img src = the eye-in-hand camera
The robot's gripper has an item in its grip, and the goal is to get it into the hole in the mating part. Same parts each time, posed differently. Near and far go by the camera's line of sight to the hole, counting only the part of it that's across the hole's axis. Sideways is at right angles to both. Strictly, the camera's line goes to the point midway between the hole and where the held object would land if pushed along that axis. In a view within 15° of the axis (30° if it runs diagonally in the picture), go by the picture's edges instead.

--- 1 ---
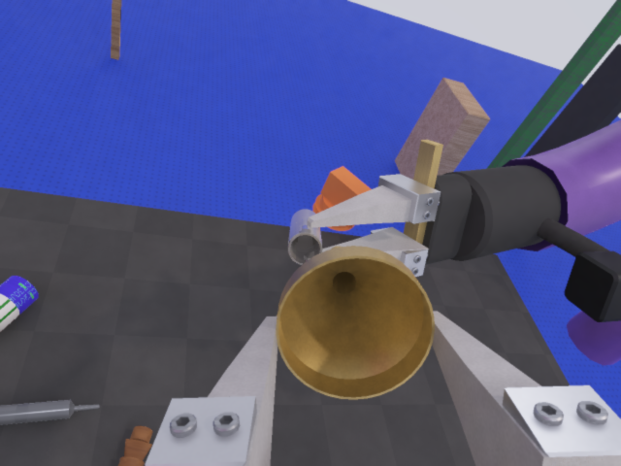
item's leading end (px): (338, 254)
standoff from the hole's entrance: 8.8 mm

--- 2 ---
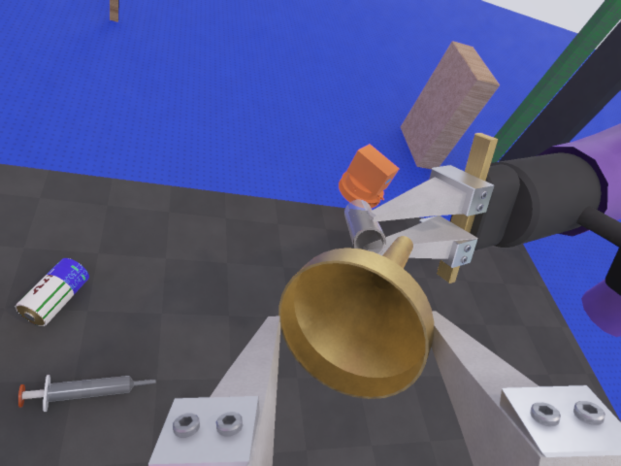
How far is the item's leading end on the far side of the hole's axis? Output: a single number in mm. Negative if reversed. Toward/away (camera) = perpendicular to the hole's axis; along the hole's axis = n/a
-3.7
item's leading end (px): (403, 245)
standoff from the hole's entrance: 27.0 mm

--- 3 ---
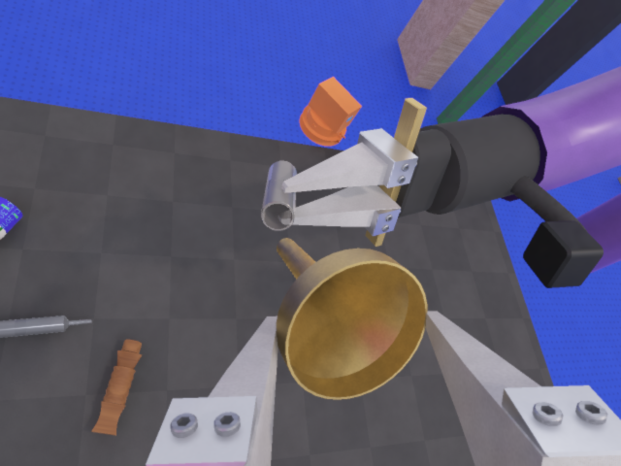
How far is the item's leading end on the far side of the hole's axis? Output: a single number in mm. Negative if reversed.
+1.2
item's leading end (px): (285, 247)
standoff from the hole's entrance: 25.3 mm

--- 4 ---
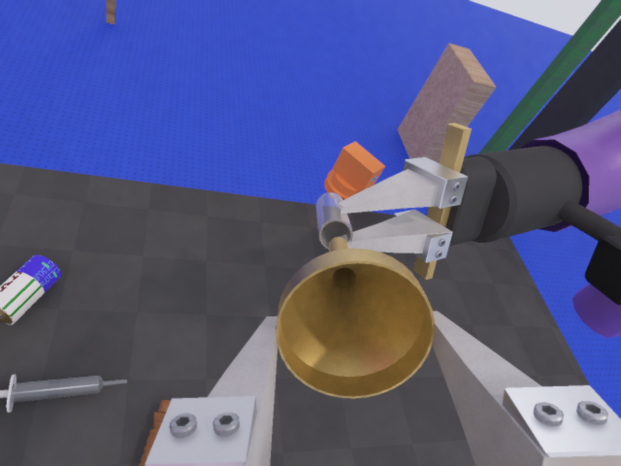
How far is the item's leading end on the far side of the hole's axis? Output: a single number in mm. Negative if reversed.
0.0
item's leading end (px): (337, 245)
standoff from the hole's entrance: 14.2 mm

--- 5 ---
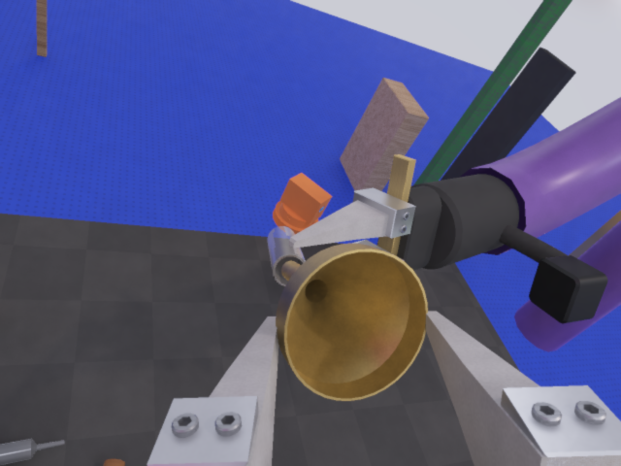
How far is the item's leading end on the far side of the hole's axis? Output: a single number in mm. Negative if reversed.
-3.3
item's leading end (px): (290, 270)
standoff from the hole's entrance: 7.3 mm
